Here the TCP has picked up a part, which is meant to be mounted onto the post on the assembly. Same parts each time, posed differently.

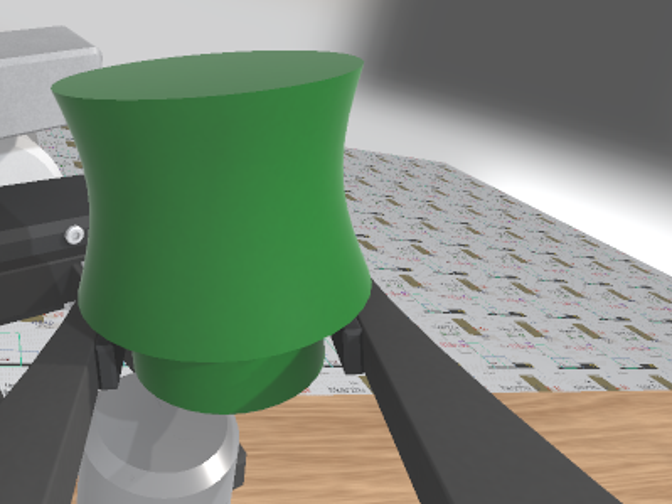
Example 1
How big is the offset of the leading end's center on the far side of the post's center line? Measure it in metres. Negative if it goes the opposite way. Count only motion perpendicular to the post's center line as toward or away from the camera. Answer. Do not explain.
0.0033

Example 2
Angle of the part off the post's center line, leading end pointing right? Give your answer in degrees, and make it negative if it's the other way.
10.8

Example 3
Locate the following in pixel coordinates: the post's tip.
(161, 415)

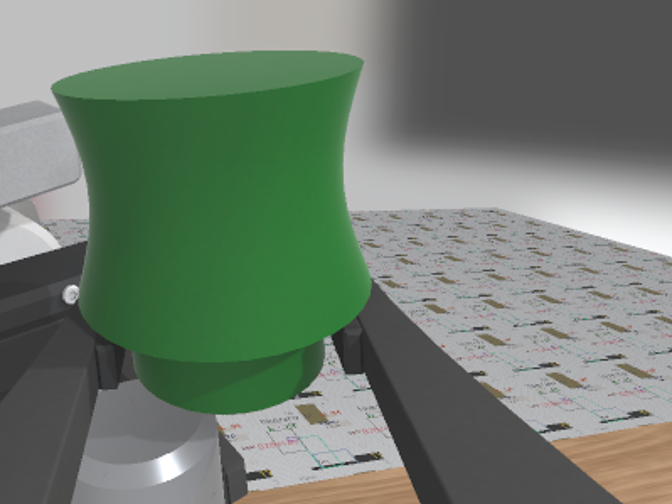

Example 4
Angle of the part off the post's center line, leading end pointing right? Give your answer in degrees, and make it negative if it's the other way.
-0.3

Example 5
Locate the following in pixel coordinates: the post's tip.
(136, 416)

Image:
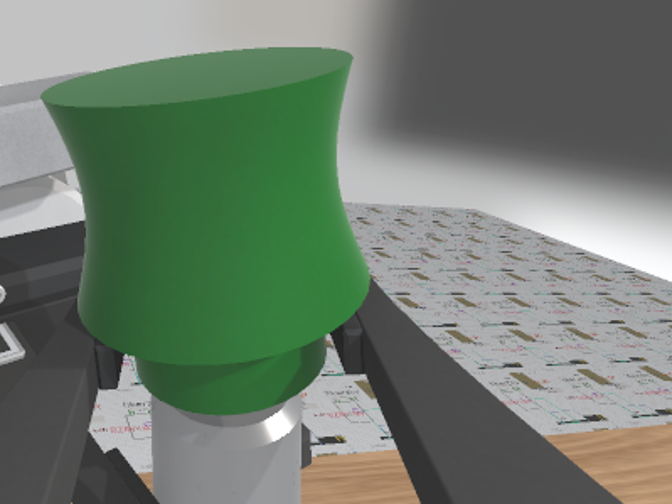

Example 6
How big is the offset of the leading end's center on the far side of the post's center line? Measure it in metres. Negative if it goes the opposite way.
-0.0039

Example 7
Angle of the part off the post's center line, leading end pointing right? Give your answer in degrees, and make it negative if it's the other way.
6.5

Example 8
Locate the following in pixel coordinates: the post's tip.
(225, 384)
